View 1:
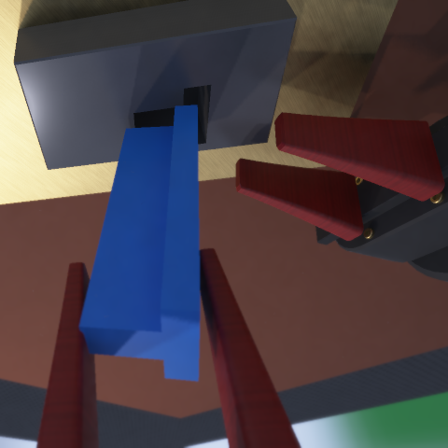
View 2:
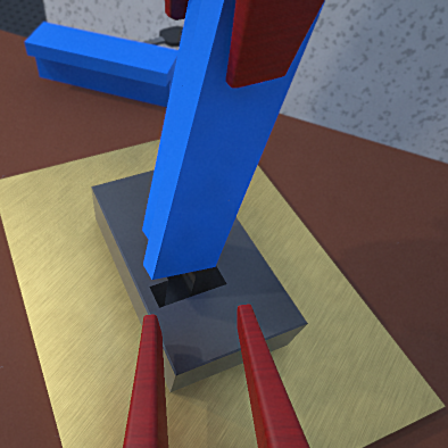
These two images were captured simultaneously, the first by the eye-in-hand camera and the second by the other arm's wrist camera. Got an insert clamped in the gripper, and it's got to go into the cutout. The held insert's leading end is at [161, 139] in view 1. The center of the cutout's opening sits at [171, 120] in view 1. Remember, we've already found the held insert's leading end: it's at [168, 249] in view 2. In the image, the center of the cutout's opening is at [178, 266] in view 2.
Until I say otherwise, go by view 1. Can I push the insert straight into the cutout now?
Not yet. Swing the insert's rear end 8° right and 14° away from the camera, pivoting on its tip. Move the insert 6 mm right and 2 mm toward the camera. Then push it straight in.

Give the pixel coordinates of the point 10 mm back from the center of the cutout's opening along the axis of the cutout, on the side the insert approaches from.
[174, 136]

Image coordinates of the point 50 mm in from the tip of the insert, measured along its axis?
[153, 211]

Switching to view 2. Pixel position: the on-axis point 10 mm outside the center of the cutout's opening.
[180, 253]

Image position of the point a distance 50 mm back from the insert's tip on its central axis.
[200, 136]

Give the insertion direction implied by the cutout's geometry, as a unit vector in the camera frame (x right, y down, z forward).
[-0.02, 0.51, 0.86]

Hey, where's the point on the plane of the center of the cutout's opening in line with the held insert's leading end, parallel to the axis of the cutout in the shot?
[167, 259]

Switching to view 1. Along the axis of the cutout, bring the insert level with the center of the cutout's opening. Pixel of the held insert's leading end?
[159, 127]

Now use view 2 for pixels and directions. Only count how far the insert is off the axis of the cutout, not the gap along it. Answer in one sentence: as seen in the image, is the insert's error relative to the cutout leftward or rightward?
Its error is leftward.

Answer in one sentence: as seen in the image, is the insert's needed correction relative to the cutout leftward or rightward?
Its needed correction is rightward.
